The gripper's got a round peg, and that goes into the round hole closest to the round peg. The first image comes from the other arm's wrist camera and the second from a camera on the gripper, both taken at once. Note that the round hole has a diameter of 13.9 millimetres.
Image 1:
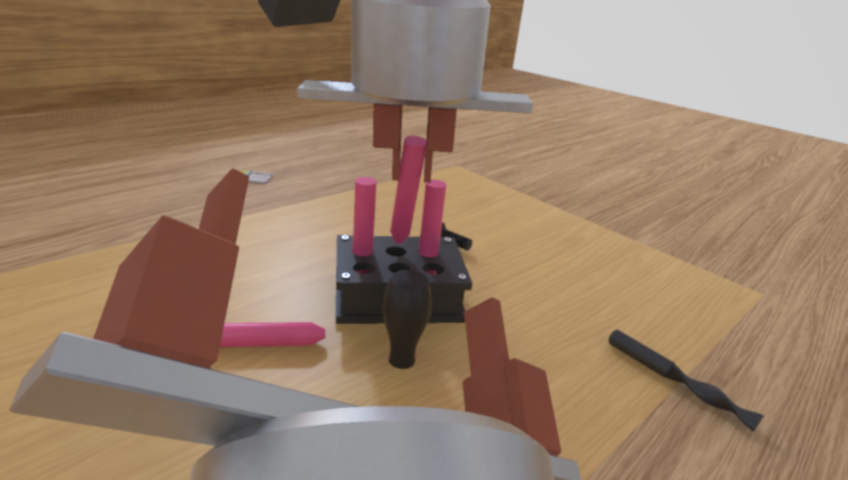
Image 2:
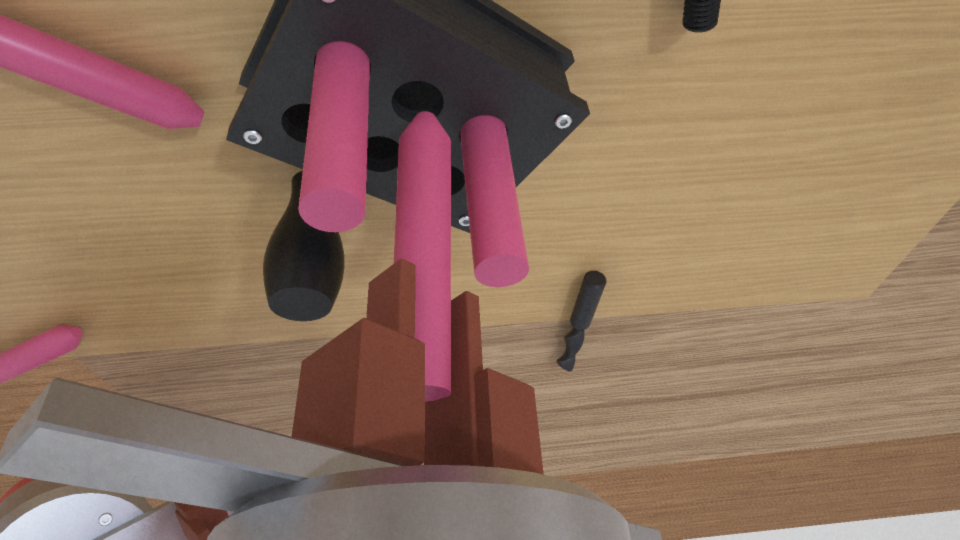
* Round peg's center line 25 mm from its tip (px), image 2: [423, 199]
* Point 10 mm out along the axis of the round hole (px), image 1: [397, 237]
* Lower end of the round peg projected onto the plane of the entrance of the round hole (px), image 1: [397, 250]
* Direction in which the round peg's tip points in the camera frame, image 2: [-0.02, -0.90, 0.44]
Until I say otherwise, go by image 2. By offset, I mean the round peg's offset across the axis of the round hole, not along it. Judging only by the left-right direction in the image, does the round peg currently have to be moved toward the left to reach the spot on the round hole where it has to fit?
Yes
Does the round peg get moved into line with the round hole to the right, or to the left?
left
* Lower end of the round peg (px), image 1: [398, 241]
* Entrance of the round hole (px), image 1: [395, 251]
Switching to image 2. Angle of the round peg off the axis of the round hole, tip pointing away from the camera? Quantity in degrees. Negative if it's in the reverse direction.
-10.1
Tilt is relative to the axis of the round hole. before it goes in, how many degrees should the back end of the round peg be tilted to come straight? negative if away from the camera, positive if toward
+10.1°
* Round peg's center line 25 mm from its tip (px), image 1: [403, 209]
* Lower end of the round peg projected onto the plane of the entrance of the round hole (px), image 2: [424, 101]
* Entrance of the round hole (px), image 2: [417, 102]
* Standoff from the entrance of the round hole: 7 mm
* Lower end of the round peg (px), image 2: [425, 118]
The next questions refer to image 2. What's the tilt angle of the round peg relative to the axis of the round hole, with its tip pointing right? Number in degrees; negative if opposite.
3.3
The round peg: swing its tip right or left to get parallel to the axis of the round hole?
Left
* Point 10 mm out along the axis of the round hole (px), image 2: [418, 127]
